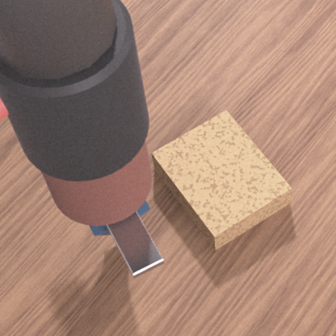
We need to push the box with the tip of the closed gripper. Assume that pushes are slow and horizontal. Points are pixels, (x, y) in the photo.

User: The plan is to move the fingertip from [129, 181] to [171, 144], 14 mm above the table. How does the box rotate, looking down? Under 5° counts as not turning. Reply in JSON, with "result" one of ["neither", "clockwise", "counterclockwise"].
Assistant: {"result": "clockwise"}
